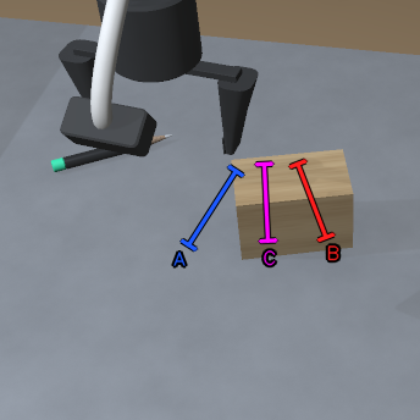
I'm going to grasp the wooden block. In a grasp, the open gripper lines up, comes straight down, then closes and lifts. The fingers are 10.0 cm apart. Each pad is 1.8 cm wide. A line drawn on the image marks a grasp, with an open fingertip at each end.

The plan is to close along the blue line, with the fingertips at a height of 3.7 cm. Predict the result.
A finger catches its edge, and pushes it aside.
